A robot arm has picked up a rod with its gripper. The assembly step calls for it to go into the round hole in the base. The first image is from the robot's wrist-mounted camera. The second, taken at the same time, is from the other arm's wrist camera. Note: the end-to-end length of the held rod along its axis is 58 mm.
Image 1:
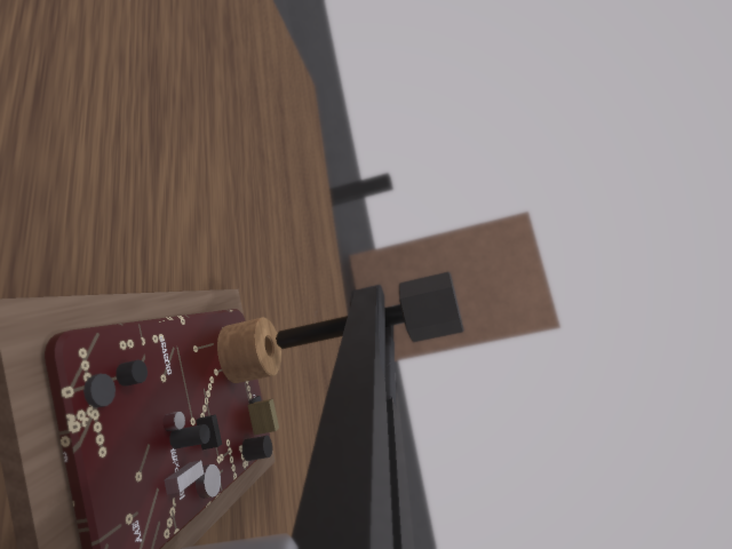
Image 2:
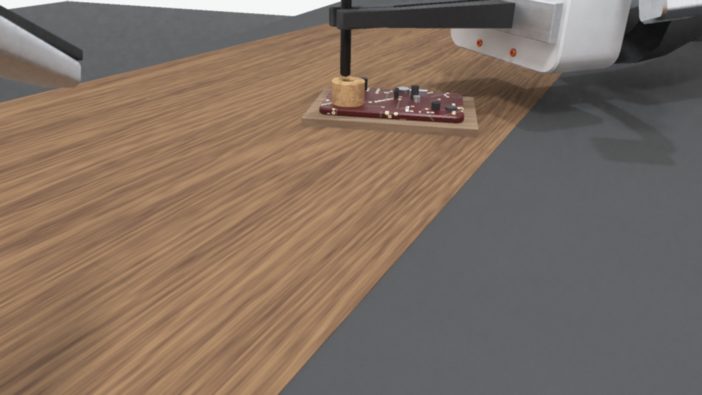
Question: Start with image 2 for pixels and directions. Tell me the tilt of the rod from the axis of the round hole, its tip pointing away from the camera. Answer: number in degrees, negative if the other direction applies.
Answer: 0

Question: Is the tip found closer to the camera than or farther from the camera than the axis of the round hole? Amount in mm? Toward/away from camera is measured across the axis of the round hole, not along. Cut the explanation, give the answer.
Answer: closer, 1 mm

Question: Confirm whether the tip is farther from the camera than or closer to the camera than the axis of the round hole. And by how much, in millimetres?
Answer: closer, 1 mm
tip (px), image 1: (278, 340)
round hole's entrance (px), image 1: (269, 346)
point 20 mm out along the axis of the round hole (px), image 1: (328, 333)
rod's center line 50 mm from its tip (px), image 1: (430, 307)
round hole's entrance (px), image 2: (348, 80)
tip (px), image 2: (345, 75)
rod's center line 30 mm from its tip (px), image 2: (346, 20)
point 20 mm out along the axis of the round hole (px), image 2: (348, 44)
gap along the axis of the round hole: 3 mm
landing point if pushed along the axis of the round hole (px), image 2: (345, 80)
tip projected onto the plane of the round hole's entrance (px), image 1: (270, 342)
